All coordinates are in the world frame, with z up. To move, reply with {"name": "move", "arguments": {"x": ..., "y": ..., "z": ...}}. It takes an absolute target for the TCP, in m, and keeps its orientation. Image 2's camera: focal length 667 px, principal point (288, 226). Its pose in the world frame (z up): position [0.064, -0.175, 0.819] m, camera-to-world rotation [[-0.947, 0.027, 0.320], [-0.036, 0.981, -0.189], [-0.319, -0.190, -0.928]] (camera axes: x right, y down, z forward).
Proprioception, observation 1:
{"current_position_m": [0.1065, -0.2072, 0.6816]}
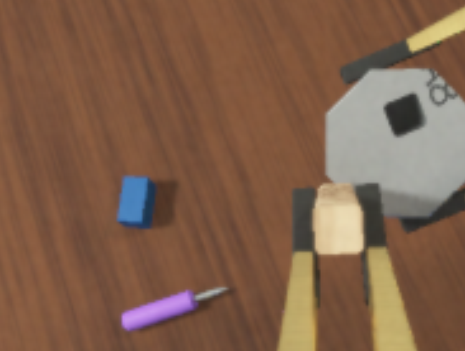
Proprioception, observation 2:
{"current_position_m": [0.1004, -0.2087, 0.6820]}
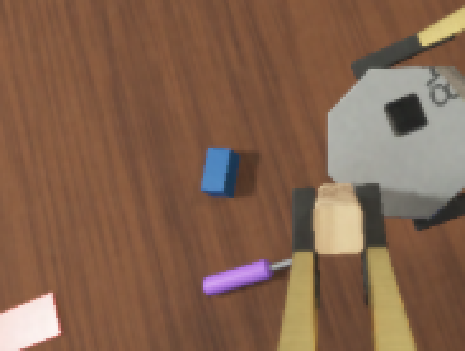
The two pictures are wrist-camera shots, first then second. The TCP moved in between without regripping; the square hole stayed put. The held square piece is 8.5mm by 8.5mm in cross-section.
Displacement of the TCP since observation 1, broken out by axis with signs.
[-0.0061, -0.0015, 0.0004]
